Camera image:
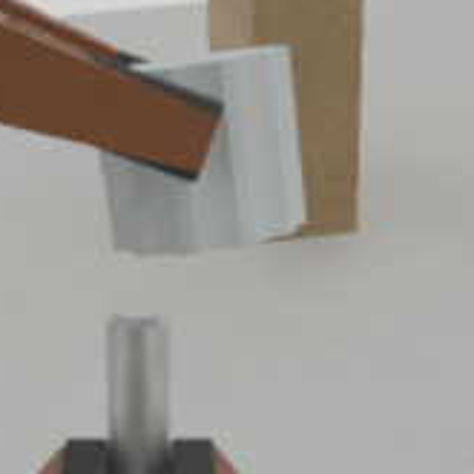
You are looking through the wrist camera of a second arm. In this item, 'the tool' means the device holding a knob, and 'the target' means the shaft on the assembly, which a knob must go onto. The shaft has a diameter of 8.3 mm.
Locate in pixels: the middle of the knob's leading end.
[209, 233]

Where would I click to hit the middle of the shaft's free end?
[138, 312]

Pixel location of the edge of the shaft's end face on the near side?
[137, 317]

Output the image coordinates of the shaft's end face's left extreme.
[114, 312]

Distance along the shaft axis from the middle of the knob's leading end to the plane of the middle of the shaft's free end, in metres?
0.0102 m

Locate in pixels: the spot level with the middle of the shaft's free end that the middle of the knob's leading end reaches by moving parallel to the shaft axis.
[208, 313]

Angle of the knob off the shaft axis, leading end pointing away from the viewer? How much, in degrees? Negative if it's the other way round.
1

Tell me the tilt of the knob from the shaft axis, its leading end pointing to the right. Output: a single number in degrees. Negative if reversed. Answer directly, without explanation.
8

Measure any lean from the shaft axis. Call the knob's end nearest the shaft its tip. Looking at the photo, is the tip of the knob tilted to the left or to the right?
To the right.
